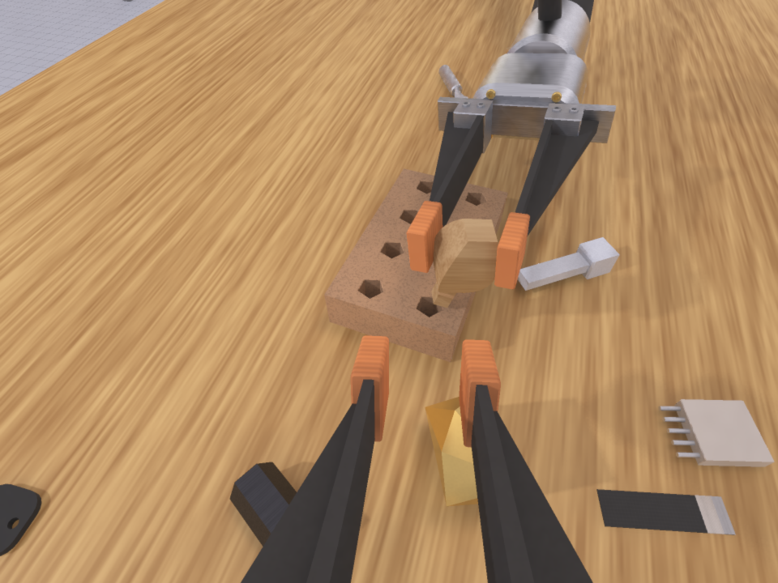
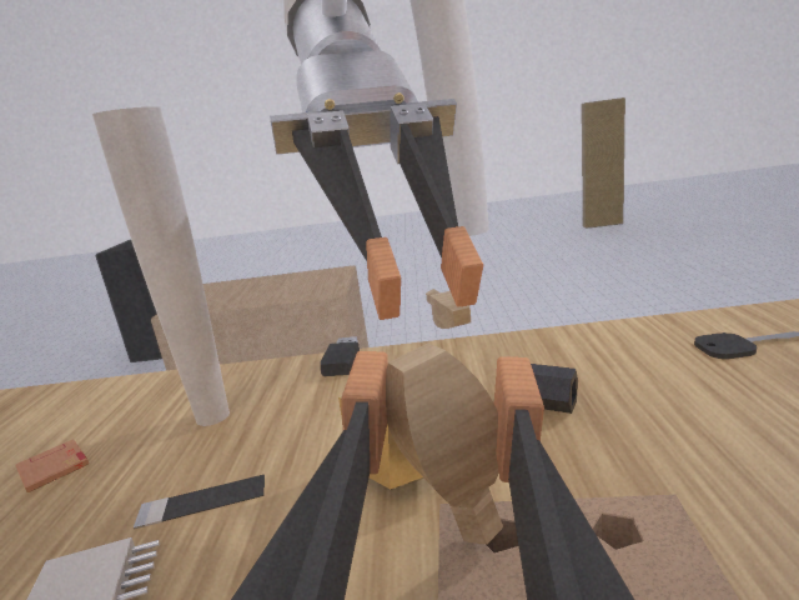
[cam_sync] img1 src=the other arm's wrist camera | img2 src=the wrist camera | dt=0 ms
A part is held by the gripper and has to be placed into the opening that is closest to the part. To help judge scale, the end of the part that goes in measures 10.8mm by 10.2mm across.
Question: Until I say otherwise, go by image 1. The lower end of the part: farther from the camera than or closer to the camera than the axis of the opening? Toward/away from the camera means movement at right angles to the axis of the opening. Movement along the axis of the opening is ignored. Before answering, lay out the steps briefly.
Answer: Image 1: tip at (441, 298), opening at (429, 305)
Image 2: tip at (482, 530), opening at (500, 533)
Let g be the gap along the axis, d the offset away from image 1's camera, and s the offset to the right in image 1
s ≈ 5.1 mm
In image 1 it looks 4.0 mm out along the axis: 0.61 g + 0.79 d - 0.02 s = 4.0
In image 2 it looks 0.8 mm out along the axis: 0.72 g - 0.67 d - 0.18 s = 0.8
Solving: g = 4.2 mm, d = 1.9 mm
So: farther
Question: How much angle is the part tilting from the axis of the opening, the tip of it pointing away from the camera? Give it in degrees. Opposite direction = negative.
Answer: 7
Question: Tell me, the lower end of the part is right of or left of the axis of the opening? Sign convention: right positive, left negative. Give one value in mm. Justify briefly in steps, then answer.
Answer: Tip at (441, 298), opening at (429, 305)
Gap along the axis ≈ 4.2 mm
Pushed straight in, it lands at (440, 303)
Its miss has a component of 11.0 px right
Scale that way ≈ 2.14 px/mm
Offset = 11.0 / 2.14 = 5.1 mm
So: 5.1
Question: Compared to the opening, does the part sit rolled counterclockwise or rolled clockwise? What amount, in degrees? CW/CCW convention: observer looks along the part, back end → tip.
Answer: counterclockwise, 28°
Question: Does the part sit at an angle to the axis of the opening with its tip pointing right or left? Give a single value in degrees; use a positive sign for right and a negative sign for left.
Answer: -12
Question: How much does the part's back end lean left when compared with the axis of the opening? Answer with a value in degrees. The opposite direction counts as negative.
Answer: -12
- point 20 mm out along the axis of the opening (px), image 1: (432, 277)
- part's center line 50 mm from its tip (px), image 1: (479, 231)
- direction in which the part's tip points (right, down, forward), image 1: [-0.18, 0.50, 0.85]
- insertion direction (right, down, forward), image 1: [0.01, 0.63, 0.78]
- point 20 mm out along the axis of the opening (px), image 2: (495, 471)
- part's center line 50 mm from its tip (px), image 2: (417, 359)
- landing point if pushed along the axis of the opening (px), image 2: (483, 543)
